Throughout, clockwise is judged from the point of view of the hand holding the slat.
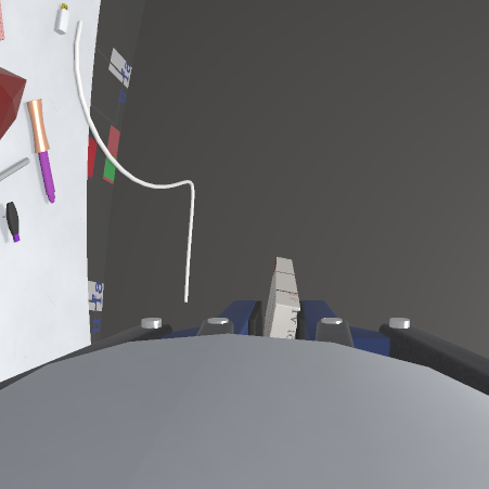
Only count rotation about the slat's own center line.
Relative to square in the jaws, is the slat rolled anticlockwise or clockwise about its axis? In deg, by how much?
Clockwise, 10.8°

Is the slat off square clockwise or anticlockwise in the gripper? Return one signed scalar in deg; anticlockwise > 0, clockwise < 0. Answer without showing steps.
-10.8
